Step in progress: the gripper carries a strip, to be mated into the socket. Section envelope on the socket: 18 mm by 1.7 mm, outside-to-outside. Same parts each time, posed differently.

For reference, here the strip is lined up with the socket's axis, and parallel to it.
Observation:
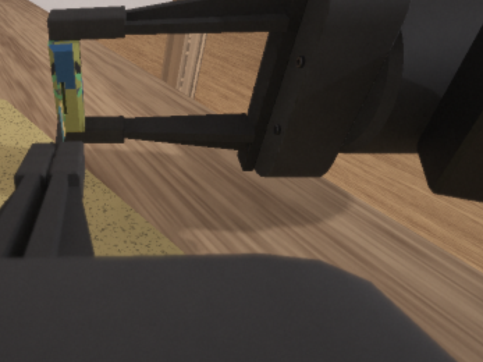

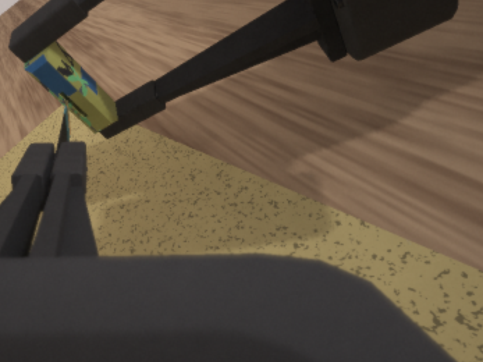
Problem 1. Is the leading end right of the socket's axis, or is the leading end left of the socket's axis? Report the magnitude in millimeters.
left, 2.7 mm
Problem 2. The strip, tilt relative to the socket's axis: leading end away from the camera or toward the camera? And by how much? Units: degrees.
away, 6 deg
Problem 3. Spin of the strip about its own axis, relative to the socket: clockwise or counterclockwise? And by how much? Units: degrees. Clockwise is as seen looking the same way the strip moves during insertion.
clockwise, 35 deg
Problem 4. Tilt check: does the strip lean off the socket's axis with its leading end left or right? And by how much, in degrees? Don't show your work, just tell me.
right, 7 deg

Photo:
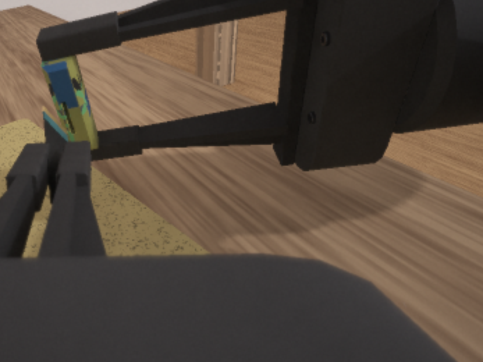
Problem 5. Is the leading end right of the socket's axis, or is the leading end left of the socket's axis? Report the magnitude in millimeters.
left, 6.3 mm
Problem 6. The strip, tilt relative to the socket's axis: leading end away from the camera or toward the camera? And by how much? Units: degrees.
away, 3 deg
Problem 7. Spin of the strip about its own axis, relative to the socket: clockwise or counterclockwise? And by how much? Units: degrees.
counterclockwise, 21 deg
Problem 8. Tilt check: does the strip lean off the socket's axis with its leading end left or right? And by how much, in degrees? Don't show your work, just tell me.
left, 8 deg

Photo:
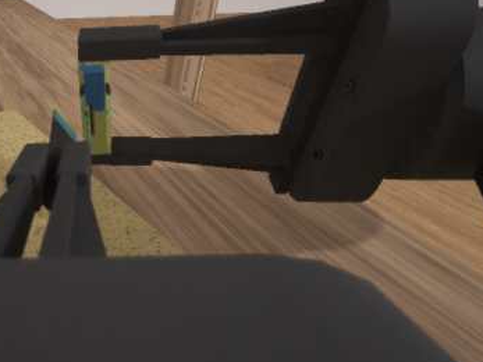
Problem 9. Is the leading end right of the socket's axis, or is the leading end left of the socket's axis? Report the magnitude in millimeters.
left, 11.9 mm
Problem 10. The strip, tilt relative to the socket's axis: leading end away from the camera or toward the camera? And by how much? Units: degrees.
away, 1 deg
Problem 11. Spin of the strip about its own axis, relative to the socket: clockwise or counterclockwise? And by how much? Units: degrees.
counterclockwise, 30 deg
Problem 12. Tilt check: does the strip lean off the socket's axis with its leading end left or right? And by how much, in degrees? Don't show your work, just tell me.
0 deg
